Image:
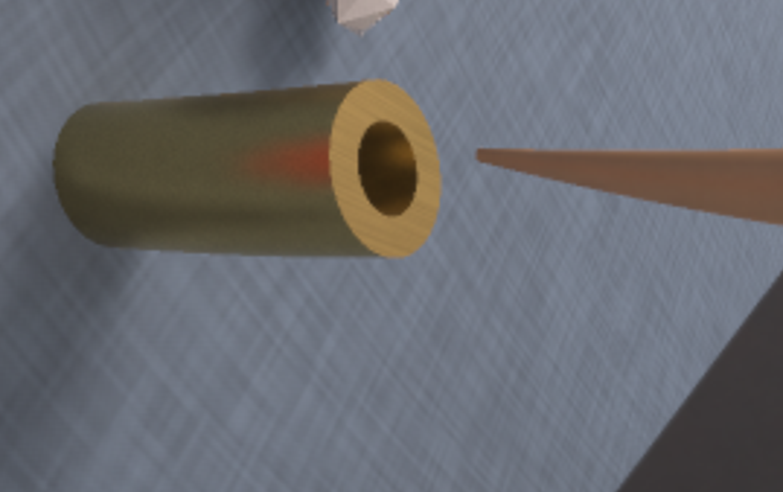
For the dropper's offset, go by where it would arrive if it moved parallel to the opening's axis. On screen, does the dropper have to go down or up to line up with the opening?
Down

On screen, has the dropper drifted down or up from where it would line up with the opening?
Up

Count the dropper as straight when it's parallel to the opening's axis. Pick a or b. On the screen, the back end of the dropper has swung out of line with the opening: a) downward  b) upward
a

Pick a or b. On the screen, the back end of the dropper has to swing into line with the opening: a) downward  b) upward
b

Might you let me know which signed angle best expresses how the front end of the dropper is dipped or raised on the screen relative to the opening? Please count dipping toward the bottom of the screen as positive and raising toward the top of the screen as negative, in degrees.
-10°

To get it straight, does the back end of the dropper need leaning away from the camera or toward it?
Away from the camera

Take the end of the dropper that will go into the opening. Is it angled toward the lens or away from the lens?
Away from the lens
